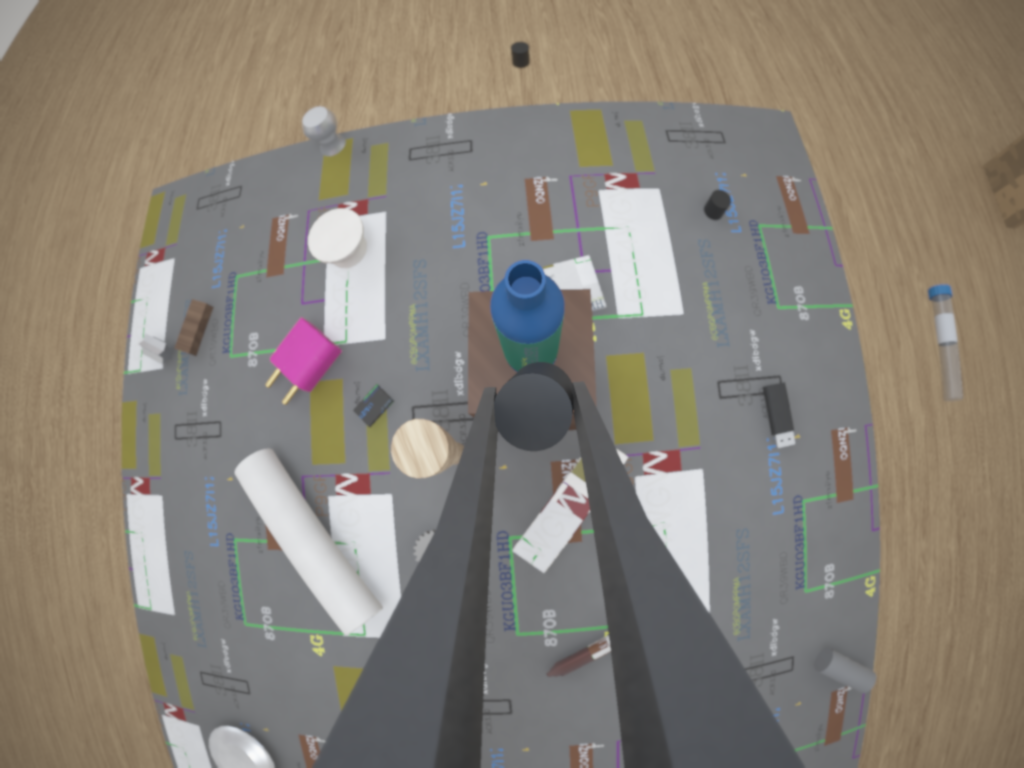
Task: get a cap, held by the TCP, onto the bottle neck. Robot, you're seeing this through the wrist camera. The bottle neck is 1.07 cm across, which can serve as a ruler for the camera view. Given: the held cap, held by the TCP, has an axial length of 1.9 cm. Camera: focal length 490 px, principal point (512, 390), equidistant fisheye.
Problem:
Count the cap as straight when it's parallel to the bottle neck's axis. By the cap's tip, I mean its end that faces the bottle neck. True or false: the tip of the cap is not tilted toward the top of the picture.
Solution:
False
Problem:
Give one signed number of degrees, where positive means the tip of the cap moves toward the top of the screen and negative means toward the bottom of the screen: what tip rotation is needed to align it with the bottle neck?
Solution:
-18.6
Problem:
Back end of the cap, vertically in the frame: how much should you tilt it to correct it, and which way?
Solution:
18.6°, up
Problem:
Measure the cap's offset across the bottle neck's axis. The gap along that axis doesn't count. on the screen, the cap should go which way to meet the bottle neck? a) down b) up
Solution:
b
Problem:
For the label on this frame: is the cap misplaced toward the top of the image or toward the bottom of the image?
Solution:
Bottom
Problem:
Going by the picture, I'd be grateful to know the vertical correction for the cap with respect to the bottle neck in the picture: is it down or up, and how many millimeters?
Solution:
Up, 30.6 mm
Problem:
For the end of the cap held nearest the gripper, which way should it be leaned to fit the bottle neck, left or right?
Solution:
right
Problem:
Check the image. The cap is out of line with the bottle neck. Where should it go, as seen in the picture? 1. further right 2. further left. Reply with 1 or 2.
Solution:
2
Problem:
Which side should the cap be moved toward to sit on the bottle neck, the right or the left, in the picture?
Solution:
left
